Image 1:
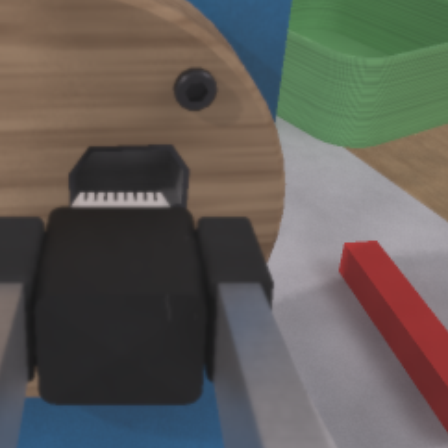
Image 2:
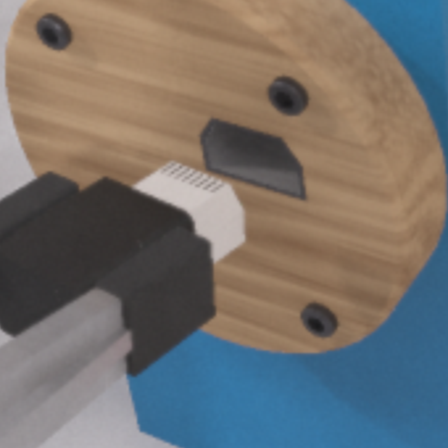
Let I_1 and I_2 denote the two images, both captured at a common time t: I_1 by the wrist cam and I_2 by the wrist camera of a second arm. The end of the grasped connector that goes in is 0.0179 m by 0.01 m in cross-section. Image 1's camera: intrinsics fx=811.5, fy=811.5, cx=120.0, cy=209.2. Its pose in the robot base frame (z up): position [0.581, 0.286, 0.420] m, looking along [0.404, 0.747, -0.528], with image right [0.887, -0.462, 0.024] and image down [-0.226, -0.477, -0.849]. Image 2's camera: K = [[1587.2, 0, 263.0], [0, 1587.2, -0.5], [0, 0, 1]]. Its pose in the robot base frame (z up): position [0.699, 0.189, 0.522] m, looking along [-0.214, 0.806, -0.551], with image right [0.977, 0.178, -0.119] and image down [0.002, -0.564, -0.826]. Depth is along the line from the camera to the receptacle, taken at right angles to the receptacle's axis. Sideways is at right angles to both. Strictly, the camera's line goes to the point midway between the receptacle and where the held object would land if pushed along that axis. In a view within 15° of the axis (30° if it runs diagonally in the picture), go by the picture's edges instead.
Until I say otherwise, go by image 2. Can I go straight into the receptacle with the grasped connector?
Not yet. Swing the grasped connector's rear end 11° right and 4° away from the camera, pivoting on its tip. Shift the grasped connector 1.5 mm right and 2.7 mm toward the camera. Then slide it straight in.
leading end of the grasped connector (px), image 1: (120, 220)
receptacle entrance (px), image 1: (129, 178)
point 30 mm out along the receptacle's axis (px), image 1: (155, 285)
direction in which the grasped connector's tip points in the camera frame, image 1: [0.00, -0.38, 0.93]
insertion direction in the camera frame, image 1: [-0.11, -0.53, 0.84]
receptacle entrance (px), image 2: (250, 156)
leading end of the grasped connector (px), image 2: (203, 197)
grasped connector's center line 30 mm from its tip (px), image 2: (76, 283)
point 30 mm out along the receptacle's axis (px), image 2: (151, 269)
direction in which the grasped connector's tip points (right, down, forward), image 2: [0.62, -0.35, 0.70]
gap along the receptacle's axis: 11.1 mm
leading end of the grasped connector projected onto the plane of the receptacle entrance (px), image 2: (238, 158)
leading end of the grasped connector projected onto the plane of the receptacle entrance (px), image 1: (113, 185)
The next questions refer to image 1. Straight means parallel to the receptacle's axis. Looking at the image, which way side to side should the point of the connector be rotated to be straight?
Left
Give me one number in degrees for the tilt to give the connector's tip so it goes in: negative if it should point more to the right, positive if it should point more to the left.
+4°
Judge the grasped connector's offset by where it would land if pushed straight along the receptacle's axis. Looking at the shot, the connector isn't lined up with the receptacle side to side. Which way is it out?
Left
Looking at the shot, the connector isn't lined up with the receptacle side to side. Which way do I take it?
Right
